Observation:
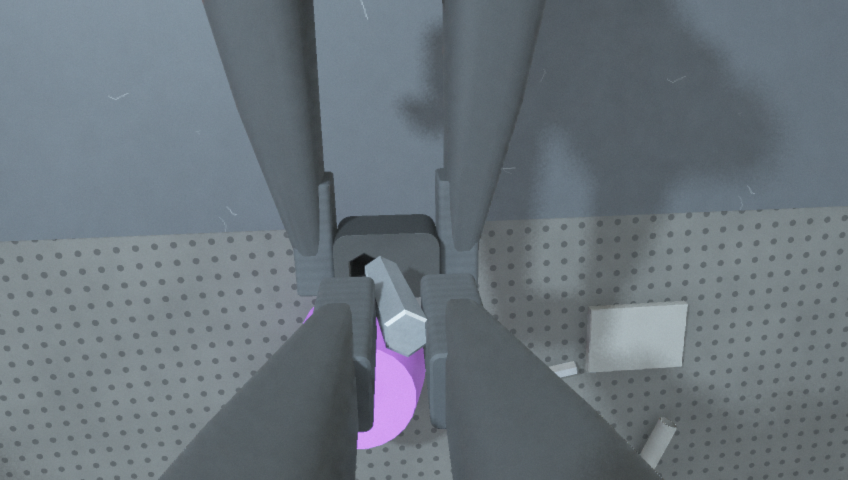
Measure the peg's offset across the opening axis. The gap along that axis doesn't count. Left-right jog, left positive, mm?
4.1 mm

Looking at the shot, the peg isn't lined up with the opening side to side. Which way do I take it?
Left

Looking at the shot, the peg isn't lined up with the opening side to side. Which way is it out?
Right

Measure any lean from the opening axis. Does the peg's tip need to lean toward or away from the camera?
It needs to lean toward the camera.

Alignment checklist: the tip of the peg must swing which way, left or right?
right

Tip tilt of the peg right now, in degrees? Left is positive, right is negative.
+6°

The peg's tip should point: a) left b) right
b

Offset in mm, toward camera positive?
4.9 mm

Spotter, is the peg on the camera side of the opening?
Yes
